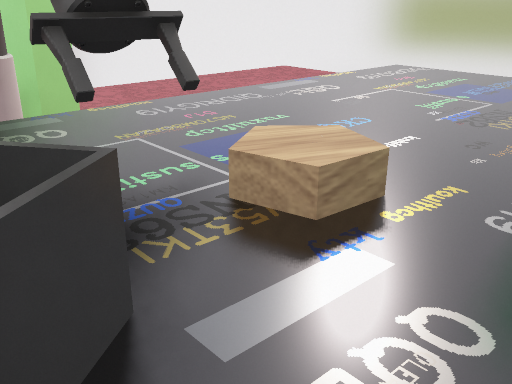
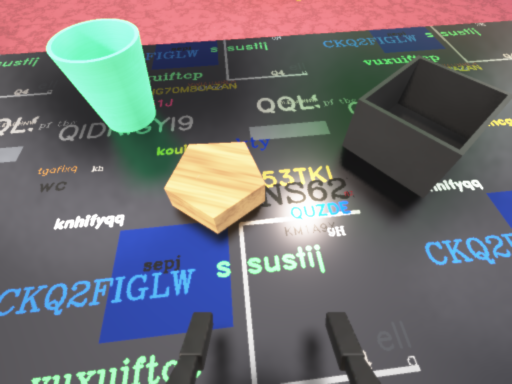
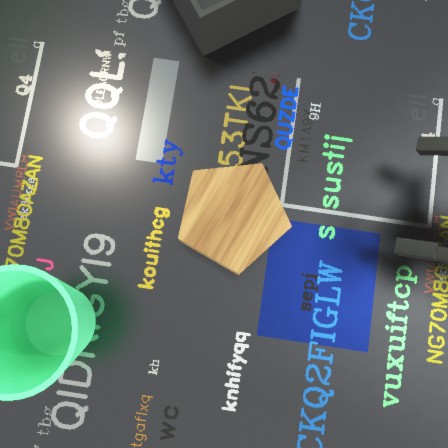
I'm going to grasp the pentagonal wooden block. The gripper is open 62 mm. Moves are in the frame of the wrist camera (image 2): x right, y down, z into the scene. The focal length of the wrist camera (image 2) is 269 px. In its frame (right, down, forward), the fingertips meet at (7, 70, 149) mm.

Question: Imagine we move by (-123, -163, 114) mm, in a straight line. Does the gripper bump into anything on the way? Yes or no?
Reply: Yes

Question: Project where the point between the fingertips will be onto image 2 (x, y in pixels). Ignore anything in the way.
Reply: (136, 96)

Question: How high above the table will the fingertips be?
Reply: 40 mm

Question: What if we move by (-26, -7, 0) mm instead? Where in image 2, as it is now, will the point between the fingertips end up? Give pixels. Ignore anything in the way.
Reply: (222, 306)

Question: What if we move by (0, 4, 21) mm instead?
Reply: (267, 309)

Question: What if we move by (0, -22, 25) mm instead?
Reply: (267, 267)

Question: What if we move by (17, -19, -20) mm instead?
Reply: (307, 297)

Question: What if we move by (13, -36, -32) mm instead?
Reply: (302, 271)

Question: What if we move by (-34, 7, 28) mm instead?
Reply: (214, 310)
